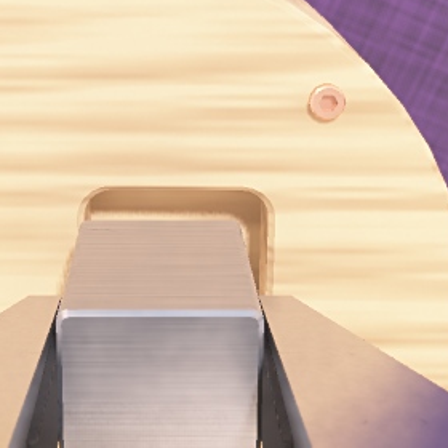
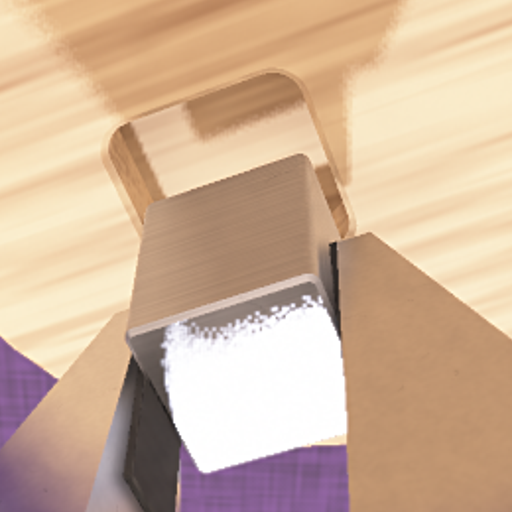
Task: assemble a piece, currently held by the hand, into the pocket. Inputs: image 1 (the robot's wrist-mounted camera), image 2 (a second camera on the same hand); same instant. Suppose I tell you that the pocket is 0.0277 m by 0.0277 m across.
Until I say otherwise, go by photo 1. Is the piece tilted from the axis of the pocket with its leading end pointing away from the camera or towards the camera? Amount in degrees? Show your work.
If it were straight, the piece would be seen about 28° from end-on
It's seen about 25° from end-on
Its back end leans 28 - 25 = 3° towards the camera, so its leading end points away from the camera
So: 3° away
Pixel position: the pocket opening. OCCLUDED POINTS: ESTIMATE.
(175, 278)
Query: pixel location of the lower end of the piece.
(160, 294)
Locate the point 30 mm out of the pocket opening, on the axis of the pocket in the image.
(176, 394)
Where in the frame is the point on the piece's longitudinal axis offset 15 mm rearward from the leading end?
(160, 347)
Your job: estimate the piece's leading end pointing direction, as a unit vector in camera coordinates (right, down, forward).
[0.00, -0.18, 0.98]
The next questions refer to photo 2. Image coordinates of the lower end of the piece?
(254, 246)
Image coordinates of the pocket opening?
(230, 190)
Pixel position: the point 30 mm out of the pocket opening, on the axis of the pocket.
(224, 305)
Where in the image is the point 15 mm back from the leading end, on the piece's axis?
(254, 313)
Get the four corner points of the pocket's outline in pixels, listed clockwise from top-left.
(97, 136), (291, 66), (357, 242), (177, 300)
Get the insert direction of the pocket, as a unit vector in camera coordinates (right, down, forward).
[0.01, -0.52, 0.85]
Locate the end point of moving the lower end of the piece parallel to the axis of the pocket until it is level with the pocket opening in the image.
(255, 206)
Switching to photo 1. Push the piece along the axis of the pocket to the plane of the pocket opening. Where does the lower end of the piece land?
(161, 257)
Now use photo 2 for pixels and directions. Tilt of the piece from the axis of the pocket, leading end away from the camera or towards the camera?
towards
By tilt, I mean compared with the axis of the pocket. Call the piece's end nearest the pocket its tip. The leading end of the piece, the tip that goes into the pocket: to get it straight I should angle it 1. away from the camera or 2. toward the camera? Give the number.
1
